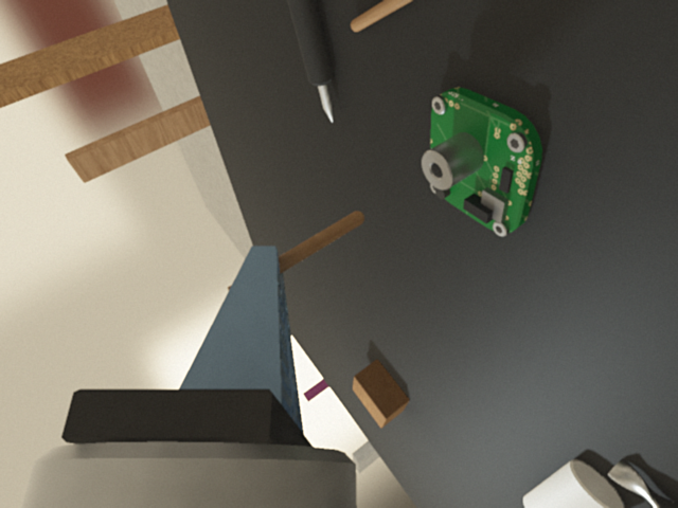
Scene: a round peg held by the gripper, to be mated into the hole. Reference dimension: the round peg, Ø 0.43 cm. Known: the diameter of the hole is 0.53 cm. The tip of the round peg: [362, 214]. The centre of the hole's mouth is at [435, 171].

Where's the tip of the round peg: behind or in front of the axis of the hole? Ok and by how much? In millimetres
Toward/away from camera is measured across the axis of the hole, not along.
In front, 0.1 mm
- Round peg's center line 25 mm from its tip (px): [293, 256]
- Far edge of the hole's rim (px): [431, 173]
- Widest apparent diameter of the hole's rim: 16 px
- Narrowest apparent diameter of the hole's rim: 9 px
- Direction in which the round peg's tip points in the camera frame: [0.79, -0.50, 0.36]
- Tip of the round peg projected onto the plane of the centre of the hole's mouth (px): [435, 171]

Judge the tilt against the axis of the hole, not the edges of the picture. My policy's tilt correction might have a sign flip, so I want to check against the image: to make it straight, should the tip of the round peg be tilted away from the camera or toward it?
The tip should be tilted toward the camera.

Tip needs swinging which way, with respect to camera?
Toward the camera.
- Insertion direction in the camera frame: [0.81, -0.50, 0.31]
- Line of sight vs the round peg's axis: 64 deg
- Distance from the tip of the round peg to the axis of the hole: 0.1 mm
